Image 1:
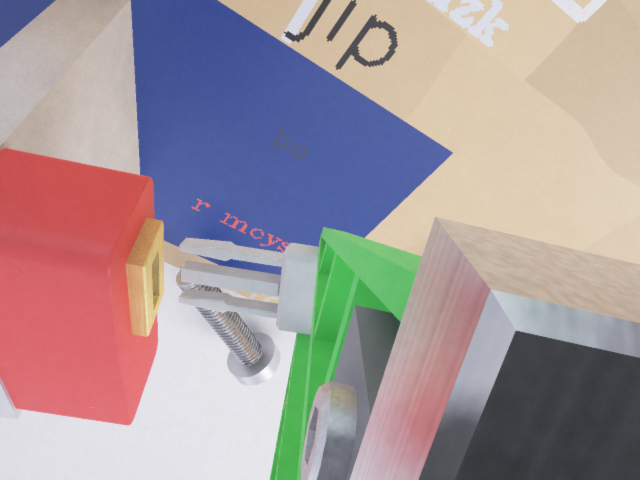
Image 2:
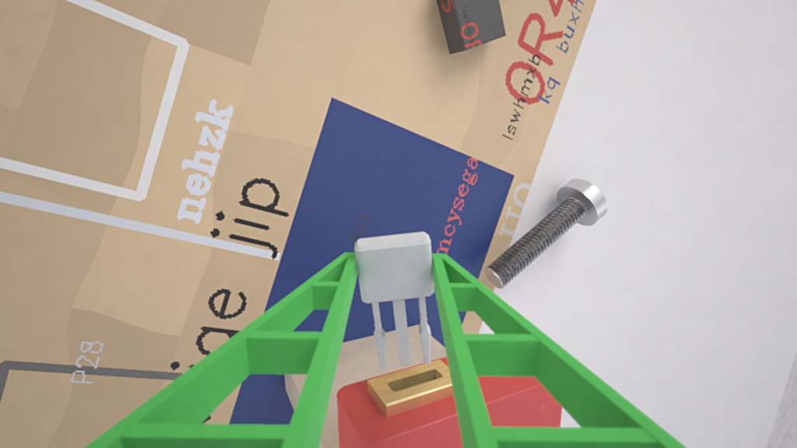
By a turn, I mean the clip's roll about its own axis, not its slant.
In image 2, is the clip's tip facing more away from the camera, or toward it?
Away

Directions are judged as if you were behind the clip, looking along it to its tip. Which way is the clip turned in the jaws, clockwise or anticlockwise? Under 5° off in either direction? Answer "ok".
ok
